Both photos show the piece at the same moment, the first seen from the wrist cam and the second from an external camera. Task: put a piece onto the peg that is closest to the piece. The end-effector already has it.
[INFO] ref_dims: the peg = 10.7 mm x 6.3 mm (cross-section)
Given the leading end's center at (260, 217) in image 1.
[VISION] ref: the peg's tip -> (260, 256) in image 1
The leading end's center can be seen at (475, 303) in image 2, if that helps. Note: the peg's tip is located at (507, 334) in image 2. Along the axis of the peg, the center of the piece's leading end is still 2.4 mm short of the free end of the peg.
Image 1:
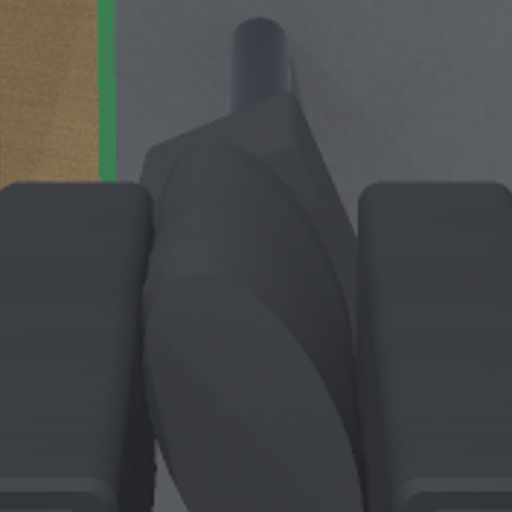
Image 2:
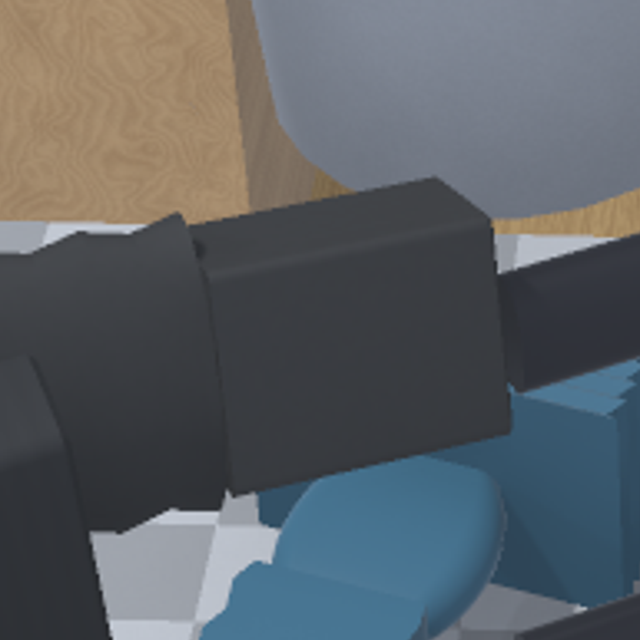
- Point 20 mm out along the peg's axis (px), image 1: (260, 349)
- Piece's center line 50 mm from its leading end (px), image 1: (254, 417)
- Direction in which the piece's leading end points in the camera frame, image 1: [0.01, -0.14, 0.99]
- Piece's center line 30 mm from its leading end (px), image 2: (84, 386)
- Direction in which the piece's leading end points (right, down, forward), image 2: [0.90, -0.17, 0.40]
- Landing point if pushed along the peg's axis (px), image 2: (505, 294)
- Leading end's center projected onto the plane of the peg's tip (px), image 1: (260, 207)

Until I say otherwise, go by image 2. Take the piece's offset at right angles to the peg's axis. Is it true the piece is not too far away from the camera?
Yes

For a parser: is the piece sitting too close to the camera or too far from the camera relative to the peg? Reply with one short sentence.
It is too close to the camera.

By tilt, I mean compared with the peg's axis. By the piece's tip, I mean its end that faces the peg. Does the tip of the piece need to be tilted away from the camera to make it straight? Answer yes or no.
no

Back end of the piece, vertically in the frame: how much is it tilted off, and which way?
4°, up

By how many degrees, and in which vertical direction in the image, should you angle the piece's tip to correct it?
4° up

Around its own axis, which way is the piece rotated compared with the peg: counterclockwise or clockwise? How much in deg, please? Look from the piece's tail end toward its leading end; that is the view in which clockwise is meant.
Counterclockwise, 23 degrees

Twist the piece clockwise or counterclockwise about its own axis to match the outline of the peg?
Clockwise

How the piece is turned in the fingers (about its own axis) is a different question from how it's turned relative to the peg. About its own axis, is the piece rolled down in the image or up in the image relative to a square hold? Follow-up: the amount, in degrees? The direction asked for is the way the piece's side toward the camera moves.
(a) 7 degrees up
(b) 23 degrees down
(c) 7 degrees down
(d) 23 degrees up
d

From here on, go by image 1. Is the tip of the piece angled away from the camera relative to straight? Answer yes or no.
yes
